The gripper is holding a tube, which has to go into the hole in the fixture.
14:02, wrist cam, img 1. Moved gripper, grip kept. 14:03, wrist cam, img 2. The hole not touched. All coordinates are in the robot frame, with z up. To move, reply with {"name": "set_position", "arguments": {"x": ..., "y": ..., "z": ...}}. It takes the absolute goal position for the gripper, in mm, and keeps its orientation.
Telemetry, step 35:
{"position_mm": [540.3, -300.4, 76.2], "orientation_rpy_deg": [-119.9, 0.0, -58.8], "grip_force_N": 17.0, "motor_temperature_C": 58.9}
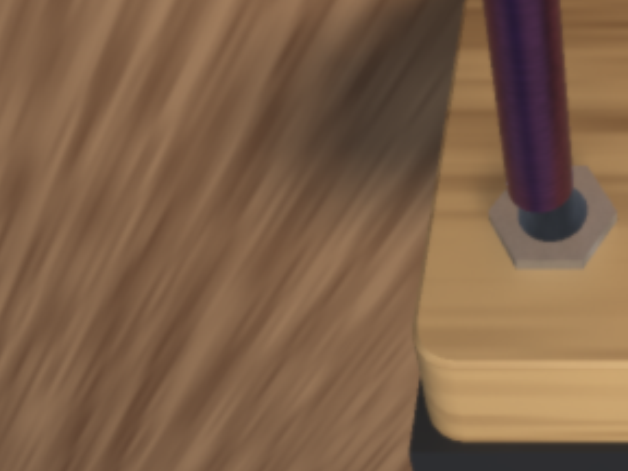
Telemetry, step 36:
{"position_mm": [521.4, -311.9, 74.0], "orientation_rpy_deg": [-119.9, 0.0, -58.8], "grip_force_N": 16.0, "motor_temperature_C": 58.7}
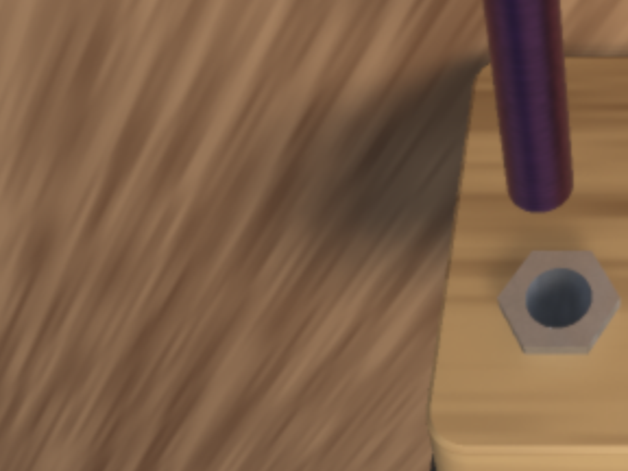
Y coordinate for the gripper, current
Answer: -311.9

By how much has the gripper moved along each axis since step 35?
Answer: [-18.9, -11.5, -2.2]

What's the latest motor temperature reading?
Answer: 58.7 C
